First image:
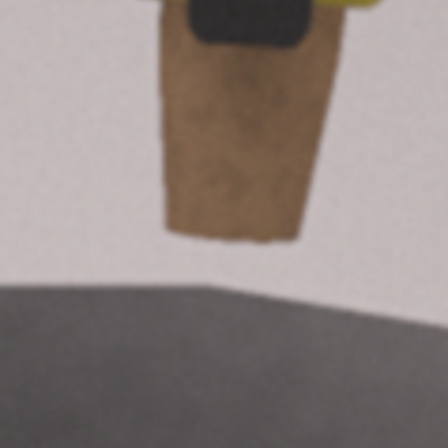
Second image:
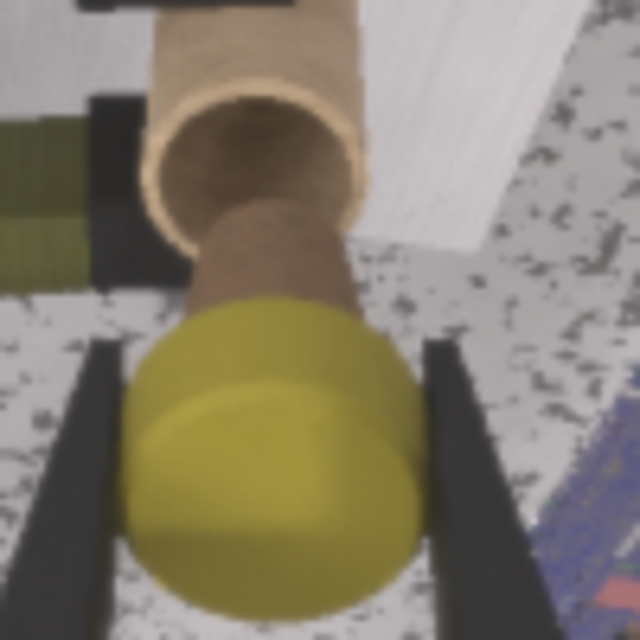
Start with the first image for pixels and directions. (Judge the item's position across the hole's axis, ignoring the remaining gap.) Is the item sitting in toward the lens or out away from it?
out
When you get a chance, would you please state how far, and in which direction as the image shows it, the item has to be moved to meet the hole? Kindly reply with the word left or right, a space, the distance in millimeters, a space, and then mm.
left 2.4 mm
